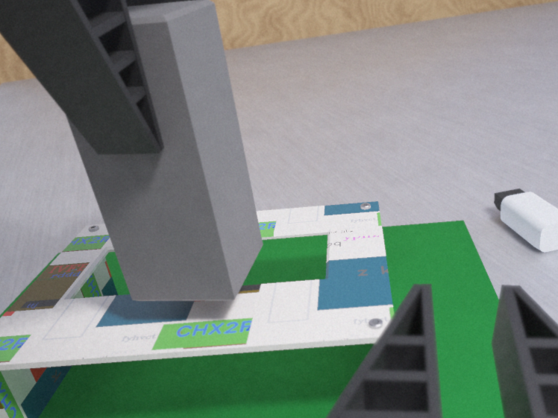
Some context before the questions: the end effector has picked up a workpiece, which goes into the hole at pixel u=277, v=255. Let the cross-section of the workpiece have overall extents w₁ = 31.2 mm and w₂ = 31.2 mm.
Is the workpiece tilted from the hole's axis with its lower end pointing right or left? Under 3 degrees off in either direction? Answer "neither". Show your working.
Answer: Lower end at (202, 273)
50 mm back along its center line: (159, 115)
If it were straight, that would be at (162, 113)
The difference has a component of 3.0 px left
At about 3.89 px/mm, that's 3.0 / 3.89 = 0.8 mm
Its upper end leans asin(0.8 / 50) = 1° that way, so its lower end points right
Final answer: neither
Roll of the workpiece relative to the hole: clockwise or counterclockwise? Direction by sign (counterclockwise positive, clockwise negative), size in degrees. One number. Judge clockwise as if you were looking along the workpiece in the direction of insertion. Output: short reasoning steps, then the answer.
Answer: Across its lower end, its midline runs from (159, 274) to (247, 273)
Matched to the hole, that would run from (157, 277) to (248, 269)
So it's rolled about 8° clockwise
Final answer: -8
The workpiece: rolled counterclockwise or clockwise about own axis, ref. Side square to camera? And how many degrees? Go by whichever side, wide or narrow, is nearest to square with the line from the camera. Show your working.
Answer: Across its lower end, its midline runs from (159, 274) to (247, 273)
Square to the camera, that would run from (155, 286) to (247, 262)
So it's rolled about 27° clockwise
Final answer: clockwise, 27 degrees
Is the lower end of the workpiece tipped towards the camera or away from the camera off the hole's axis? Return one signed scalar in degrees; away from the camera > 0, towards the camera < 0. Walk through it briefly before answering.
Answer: If it were straight, the workpiece would be seen about 62° from end-on
It's seen about 61° from end-on
Its upper end leans 62 - 61 = 1° towards the camera, so its lower end points away from the camera
Final answer: 1
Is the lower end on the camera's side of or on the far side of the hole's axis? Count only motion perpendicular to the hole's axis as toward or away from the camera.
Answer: camera's side
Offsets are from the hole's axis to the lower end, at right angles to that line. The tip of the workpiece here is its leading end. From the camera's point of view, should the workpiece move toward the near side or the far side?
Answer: Toward the far side.
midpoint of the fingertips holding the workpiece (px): (159, 121)
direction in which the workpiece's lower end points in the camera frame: [0.09, 0.85, 0.51]
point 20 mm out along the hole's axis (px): (268, 204)
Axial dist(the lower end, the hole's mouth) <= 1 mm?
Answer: no
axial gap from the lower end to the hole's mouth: 8.9 mm
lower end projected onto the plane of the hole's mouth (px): (208, 297)
